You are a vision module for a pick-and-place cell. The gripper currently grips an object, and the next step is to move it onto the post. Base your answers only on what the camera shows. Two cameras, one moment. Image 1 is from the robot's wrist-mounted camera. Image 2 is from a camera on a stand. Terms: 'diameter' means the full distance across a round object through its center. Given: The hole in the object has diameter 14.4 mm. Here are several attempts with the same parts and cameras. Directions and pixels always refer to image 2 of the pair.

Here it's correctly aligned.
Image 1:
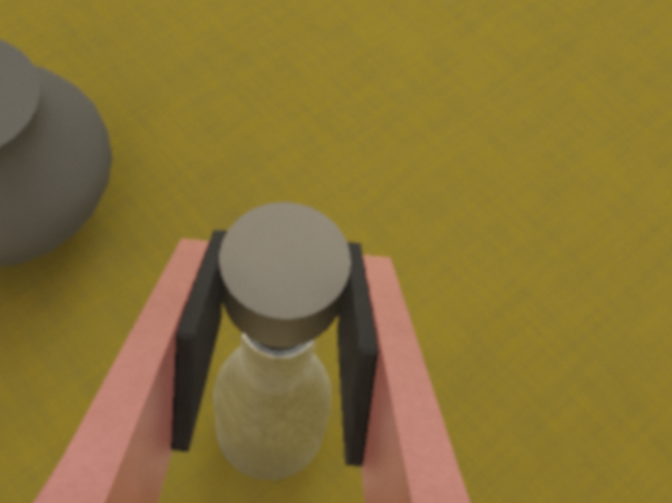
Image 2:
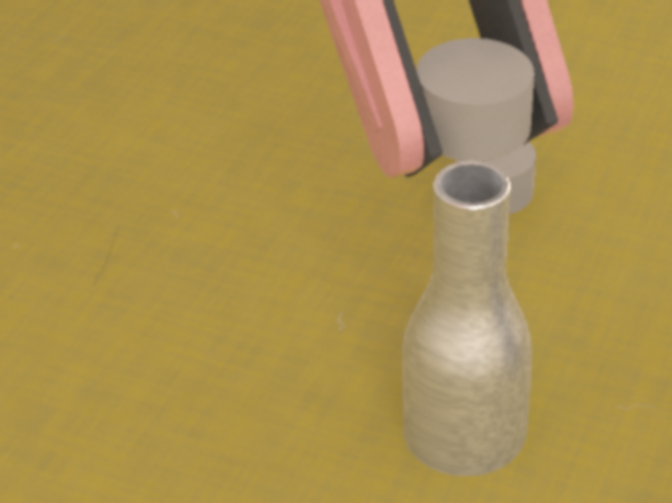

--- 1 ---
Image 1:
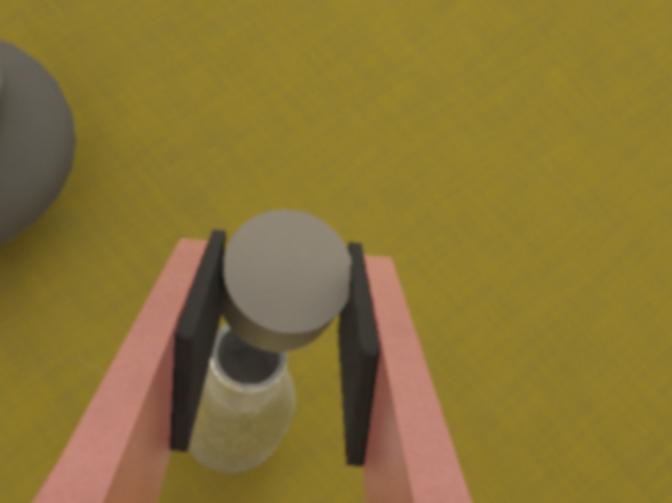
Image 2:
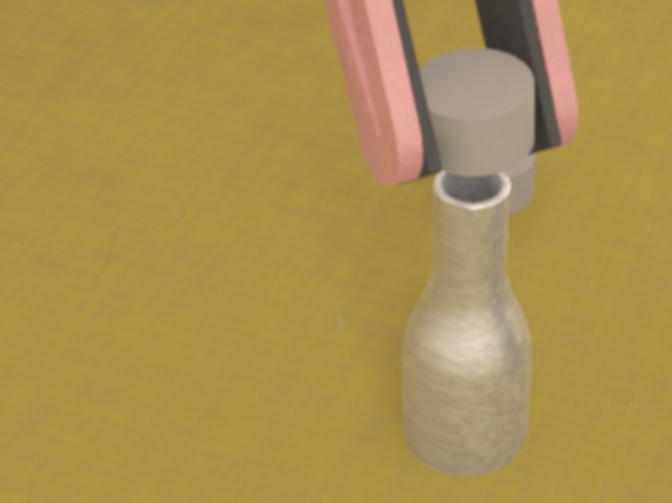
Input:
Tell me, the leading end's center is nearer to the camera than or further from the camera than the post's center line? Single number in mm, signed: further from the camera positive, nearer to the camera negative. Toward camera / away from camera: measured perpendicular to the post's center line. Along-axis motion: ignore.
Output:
-7.1

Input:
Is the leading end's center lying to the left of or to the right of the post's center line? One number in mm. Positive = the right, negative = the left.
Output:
+0.4

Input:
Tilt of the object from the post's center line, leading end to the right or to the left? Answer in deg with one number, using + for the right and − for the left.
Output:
+3.1

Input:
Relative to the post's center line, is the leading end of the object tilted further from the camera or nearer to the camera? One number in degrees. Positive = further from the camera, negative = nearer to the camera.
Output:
+1.6

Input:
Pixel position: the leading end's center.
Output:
(475, 140)

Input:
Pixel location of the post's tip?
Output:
(472, 183)

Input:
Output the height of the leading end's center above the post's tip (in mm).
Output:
14.5

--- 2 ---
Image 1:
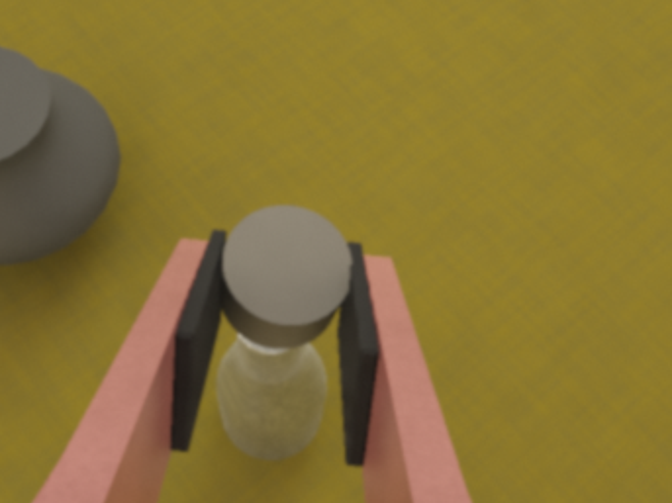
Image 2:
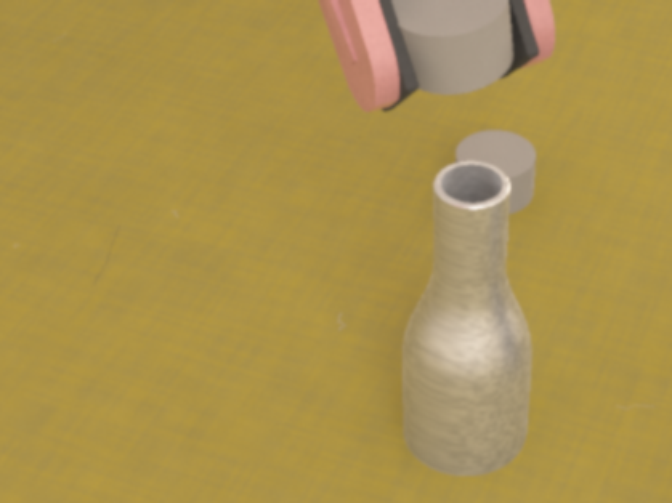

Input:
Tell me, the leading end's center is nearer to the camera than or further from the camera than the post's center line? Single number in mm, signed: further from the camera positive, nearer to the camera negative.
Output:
+3.1

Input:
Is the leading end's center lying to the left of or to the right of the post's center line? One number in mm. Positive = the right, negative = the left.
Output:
-3.3

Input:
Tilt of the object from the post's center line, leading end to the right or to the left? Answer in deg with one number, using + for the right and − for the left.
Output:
+6.5

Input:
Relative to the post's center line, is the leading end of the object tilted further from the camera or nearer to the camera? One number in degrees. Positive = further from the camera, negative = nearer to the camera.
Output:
+2.9

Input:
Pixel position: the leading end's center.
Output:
(455, 59)

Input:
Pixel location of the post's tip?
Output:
(472, 183)

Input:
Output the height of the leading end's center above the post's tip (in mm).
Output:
23.4

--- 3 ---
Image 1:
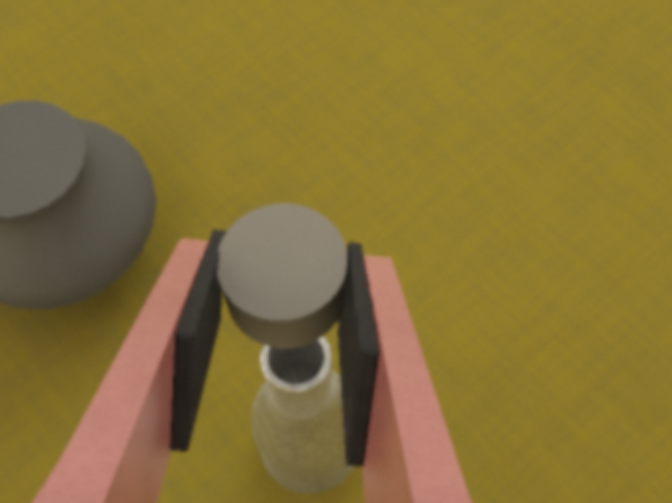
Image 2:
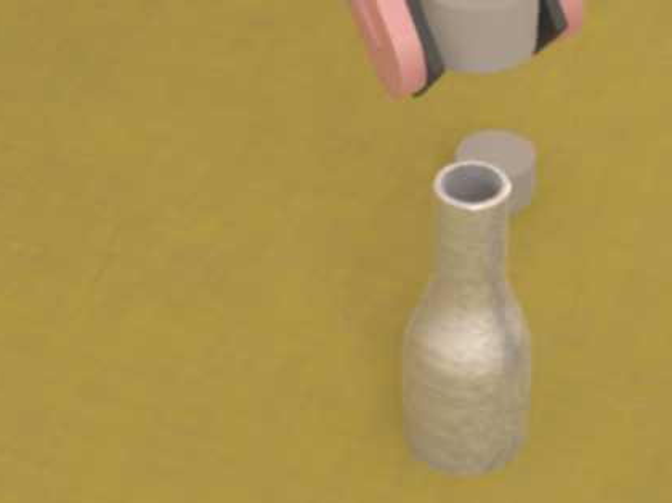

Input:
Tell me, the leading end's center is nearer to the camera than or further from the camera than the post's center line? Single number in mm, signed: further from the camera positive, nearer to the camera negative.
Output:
-0.2

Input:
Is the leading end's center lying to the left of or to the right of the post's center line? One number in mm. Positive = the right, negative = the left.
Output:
0.0

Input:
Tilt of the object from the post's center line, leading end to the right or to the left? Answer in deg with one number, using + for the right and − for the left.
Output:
+0.1

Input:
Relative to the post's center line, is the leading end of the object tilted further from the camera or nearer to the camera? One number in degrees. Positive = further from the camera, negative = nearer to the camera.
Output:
0.0

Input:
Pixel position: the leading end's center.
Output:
(476, 41)

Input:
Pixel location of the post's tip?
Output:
(472, 183)

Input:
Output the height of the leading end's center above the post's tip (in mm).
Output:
29.1

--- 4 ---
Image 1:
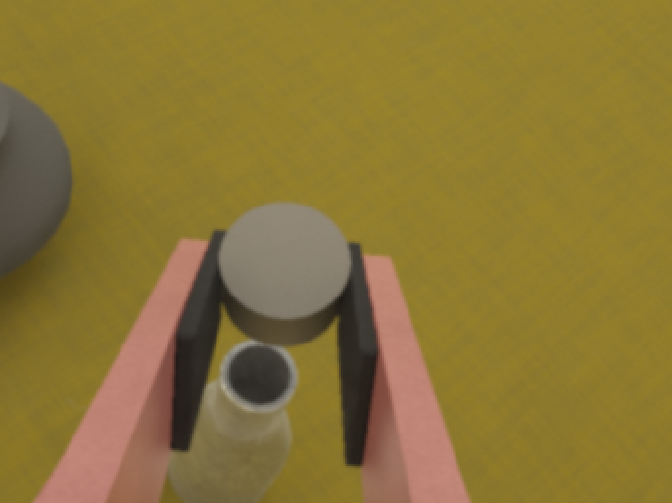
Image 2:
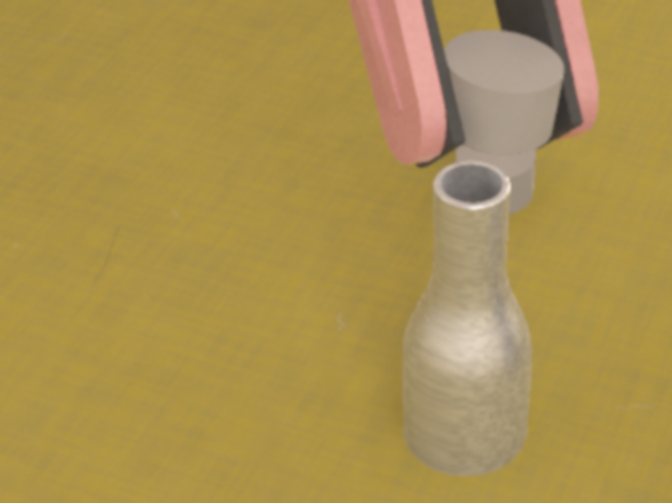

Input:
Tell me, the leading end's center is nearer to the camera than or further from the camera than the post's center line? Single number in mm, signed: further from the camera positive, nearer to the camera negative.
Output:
-7.0

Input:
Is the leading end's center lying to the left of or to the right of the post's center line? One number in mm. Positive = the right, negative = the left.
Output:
+3.3

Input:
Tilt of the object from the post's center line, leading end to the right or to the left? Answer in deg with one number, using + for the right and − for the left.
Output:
-6.4

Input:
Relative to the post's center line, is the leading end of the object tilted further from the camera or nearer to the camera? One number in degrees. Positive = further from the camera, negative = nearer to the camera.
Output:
-3.8

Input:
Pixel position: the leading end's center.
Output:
(493, 122)

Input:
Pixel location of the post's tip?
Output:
(472, 183)

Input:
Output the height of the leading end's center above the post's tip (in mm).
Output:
18.1

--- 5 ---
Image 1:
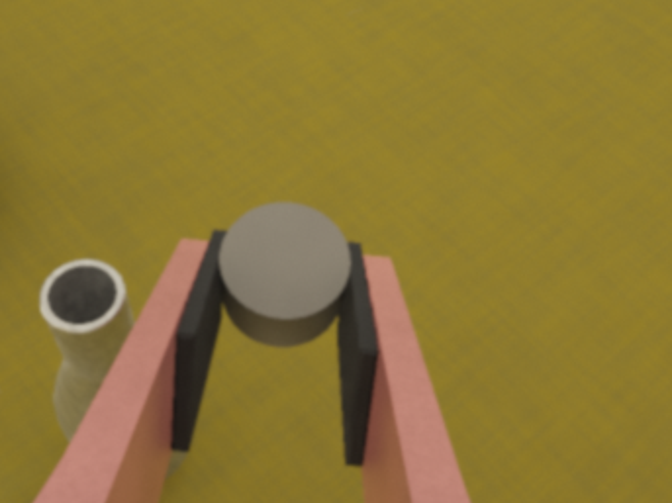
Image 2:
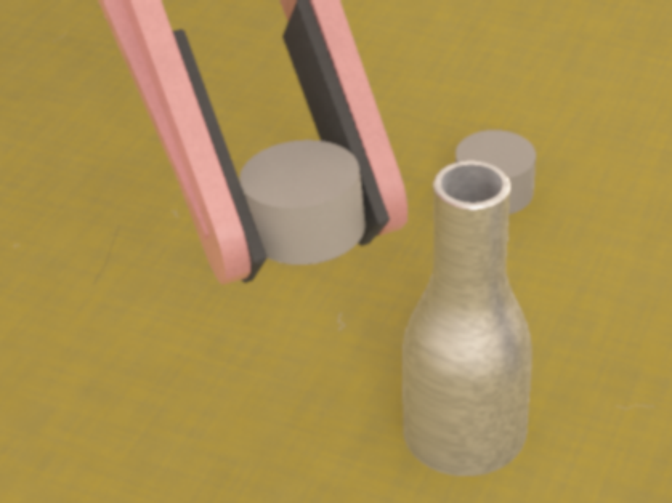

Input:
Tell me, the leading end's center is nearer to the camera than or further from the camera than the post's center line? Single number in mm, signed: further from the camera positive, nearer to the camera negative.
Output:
-14.6

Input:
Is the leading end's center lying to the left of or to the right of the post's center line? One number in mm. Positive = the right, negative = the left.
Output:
-28.4

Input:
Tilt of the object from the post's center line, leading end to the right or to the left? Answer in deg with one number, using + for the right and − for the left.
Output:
+3.0

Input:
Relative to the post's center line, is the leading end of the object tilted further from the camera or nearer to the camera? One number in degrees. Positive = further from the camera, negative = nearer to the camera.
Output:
-3.5

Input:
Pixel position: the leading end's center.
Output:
(307, 230)

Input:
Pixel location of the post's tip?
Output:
(472, 183)

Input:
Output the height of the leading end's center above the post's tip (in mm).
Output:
2.0
